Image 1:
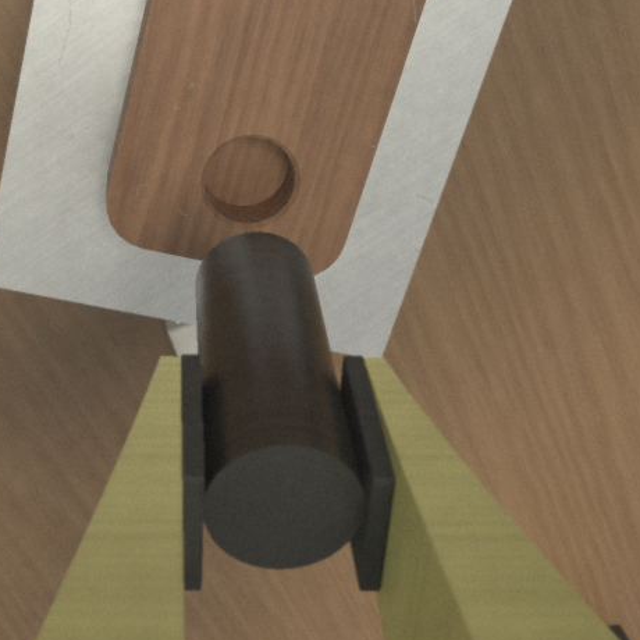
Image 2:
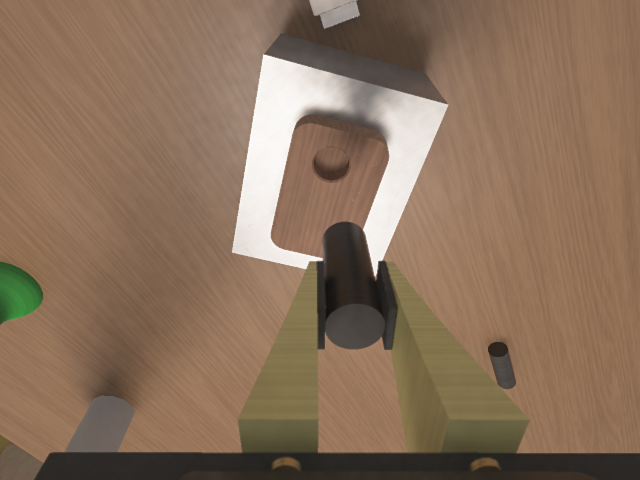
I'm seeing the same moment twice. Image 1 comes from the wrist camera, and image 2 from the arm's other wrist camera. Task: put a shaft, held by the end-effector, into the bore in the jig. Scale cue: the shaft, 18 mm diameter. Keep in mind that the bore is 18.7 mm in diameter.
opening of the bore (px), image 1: [250, 182]
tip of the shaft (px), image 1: [254, 284]
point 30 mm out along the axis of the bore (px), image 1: [270, 239]
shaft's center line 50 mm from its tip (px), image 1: [282, 504]
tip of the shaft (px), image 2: [344, 241]
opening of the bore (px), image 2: [331, 165]
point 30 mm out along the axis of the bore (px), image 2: [329, 192]
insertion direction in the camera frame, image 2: [0.05, -0.56, 0.83]
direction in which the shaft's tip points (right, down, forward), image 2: [0.00, -0.50, 0.87]
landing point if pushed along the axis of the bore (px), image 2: [343, 175]
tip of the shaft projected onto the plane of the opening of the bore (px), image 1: [218, 156]
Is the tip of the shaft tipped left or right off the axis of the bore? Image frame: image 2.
left
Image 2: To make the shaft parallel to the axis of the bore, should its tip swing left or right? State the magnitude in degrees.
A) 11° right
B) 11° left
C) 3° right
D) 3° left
C
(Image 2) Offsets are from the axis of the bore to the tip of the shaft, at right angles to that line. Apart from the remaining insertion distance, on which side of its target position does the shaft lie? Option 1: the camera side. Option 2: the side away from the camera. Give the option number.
2
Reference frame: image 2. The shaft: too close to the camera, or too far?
Too far
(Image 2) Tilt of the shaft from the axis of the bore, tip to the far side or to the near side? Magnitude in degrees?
far side, 4°
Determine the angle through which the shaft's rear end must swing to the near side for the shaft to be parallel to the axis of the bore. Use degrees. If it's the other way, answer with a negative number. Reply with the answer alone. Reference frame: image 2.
-4
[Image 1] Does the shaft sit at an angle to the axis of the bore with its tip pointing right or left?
right
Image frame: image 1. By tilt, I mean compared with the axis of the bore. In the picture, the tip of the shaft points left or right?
right
